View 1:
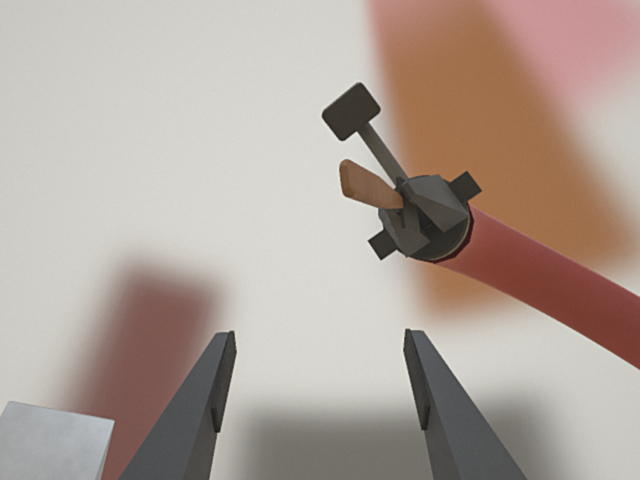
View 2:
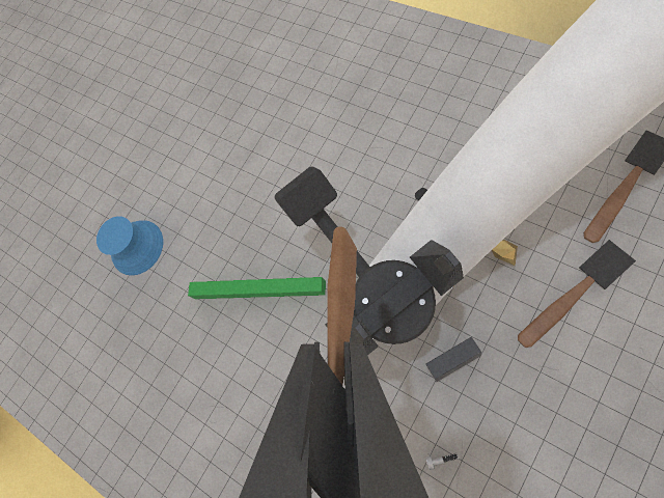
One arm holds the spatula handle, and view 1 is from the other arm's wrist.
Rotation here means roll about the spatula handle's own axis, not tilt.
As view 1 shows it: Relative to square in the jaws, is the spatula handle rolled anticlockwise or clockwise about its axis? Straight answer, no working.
Clockwise
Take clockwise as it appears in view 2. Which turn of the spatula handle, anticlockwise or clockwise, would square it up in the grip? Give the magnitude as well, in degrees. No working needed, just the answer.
Clockwise, 27°
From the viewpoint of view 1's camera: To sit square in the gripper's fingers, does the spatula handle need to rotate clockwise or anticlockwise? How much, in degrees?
Anticlockwise, 27°
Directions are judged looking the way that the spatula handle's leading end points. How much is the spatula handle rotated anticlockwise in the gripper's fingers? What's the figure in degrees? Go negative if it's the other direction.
27
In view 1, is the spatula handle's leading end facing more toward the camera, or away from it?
Toward
